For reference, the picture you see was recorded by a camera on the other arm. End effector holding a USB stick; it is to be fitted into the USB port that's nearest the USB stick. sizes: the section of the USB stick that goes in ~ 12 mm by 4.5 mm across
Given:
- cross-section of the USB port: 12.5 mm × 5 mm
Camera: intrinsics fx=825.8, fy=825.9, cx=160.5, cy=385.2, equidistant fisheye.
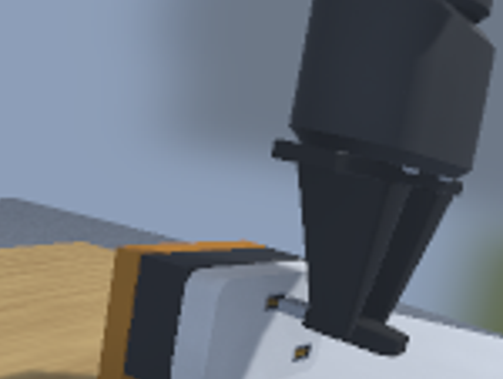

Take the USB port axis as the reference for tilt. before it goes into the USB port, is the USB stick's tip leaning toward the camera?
yes
